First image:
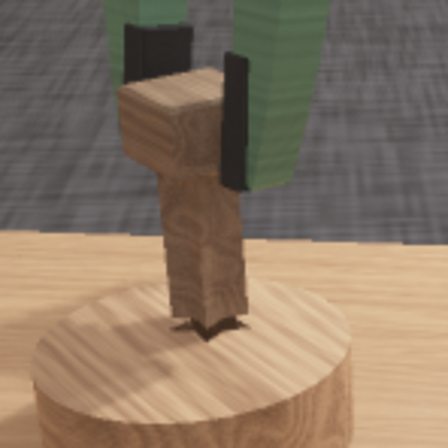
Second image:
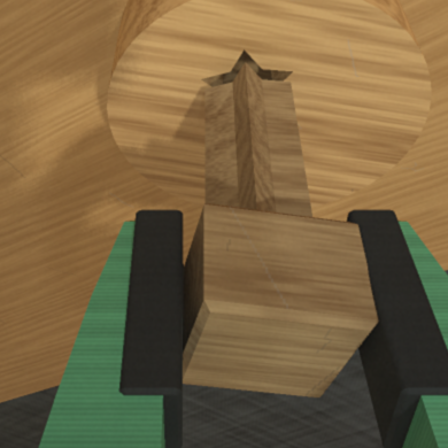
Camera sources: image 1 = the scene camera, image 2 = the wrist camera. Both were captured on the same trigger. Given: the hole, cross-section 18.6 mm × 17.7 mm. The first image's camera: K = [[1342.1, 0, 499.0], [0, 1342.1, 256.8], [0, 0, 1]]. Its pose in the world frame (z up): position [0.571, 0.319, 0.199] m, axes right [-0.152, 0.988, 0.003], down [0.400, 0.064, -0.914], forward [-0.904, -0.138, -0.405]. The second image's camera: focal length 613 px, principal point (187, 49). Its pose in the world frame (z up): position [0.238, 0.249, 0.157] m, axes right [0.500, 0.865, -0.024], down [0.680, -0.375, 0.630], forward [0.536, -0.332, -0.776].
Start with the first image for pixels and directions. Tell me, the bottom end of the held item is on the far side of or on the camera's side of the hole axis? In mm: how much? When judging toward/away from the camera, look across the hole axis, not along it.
Far side, 0.2 mm
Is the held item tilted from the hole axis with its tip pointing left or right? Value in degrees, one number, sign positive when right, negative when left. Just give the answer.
-0.2
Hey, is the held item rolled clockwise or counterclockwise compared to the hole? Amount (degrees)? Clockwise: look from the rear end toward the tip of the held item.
0.0°
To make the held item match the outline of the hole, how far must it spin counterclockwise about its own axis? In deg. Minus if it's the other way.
0.0
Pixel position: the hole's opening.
(211, 322)
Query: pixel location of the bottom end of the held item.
(211, 310)
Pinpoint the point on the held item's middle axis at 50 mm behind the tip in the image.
(191, 93)
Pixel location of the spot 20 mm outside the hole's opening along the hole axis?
(203, 240)
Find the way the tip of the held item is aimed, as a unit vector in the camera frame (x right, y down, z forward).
[-0.01, 0.91, 0.40]
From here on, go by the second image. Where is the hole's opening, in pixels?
(247, 86)
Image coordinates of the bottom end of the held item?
(248, 95)
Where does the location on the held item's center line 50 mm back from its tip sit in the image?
(268, 348)
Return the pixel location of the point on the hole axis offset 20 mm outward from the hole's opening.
(253, 162)
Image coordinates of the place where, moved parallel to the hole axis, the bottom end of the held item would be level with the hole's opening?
(247, 85)
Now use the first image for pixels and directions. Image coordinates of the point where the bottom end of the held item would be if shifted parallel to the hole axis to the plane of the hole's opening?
(212, 322)
